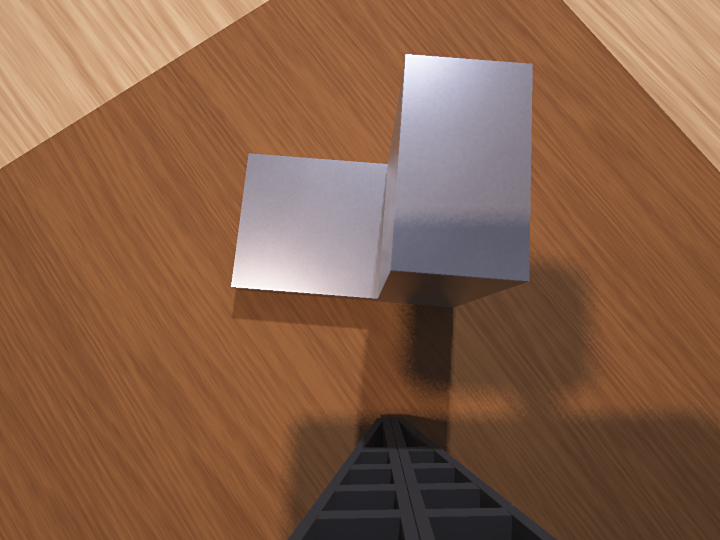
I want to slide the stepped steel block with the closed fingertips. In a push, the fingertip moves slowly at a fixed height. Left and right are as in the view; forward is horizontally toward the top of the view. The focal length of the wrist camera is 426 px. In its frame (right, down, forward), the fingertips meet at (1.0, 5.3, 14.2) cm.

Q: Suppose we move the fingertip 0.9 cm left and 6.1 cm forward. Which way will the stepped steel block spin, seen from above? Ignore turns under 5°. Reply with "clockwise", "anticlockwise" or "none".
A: clockwise

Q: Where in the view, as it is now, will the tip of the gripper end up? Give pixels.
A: (363, 249)

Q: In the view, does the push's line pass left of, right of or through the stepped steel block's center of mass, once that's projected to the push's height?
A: Left of it

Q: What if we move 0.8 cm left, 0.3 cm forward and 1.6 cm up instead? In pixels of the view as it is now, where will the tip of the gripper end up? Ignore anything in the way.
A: (366, 431)

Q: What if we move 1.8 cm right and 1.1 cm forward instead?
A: (442, 396)

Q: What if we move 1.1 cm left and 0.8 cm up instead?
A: (355, 435)
